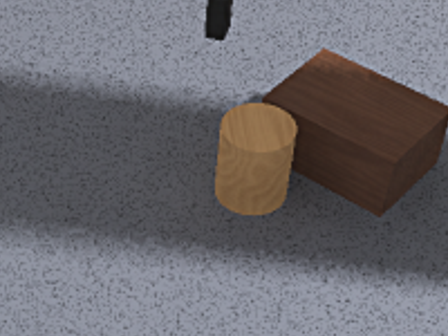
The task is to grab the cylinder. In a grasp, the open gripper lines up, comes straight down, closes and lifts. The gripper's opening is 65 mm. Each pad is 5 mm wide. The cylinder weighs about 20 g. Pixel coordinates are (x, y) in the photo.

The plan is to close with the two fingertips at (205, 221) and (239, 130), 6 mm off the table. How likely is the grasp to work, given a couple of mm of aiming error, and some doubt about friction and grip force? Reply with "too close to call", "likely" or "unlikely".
too close to call
